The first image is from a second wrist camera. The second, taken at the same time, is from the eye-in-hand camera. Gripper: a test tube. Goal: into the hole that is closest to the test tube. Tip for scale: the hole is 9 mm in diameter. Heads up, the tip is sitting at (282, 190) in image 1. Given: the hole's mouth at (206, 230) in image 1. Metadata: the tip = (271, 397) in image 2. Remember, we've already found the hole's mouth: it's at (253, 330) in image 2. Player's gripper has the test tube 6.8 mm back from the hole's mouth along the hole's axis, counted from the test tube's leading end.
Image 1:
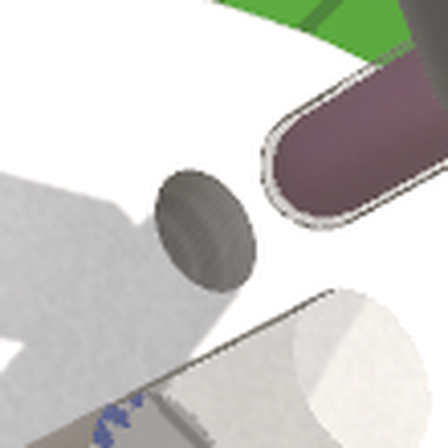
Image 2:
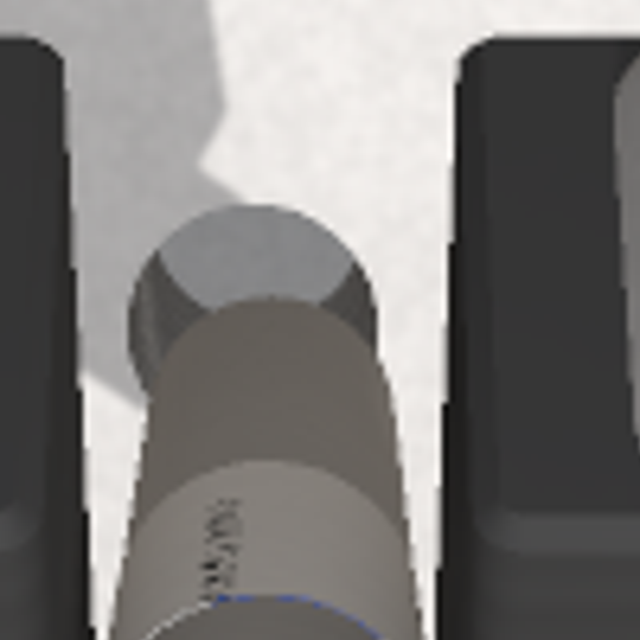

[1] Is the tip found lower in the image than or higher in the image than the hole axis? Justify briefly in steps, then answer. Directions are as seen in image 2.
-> Tip at (271, 397), hole at (253, 330)
Gap along the axis ≈ 6.8 mm
Pushed straight in, it lands at (272, 361)
Its miss has a component of 30.7 px down in the image
Scale that way ≈ 28.08 px/mm
Offset = 30.7 / 28.08 = 1.1 mm
=> lower

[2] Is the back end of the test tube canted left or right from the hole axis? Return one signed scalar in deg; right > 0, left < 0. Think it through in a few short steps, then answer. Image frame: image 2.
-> Tip at (271, 397)
30 mm back along its center line: (267, 604)
If it were straight, that would be at (267, 604)
The difference has a component of 0.0 px left
At about 36.46 px/mm, that's 0.0 / 36.46 = 0.0 mm
Its back end leans asin(0.0 / 30) = 0° that way
=> 0

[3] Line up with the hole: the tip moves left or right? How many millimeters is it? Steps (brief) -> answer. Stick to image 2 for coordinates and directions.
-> Tip at (271, 397), hole at (253, 330)
Gap along the axis ≈ 6.8 mm
Pushed straight in, it lands at (272, 361)
Its miss has a component of 19.4 px right
Scale that way ≈ 28.15 px/mm
Offset = 19.4 / 28.15 = 0.7 mm
=> 0.7 mm left

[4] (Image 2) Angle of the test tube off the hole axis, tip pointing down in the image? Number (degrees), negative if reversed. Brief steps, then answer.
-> Tip at (271, 397)
30 mm back along its center line: (267, 604)
If it were straight, that would be at (267, 604)
The difference has a component of 0.8 px up in the image
At about 35.64 px/mm, that's 0.8 / 35.64 = 0.0 mm
Its back end leans asin(0.0 / 30) = 0° that way
=> 0

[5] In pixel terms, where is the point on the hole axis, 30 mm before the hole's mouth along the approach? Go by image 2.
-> (244, 512)

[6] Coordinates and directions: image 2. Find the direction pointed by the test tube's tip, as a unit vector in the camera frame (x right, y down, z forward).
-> [0.00, -0.33, 0.94]

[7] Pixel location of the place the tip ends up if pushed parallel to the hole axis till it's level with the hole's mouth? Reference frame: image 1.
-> (219, 227)
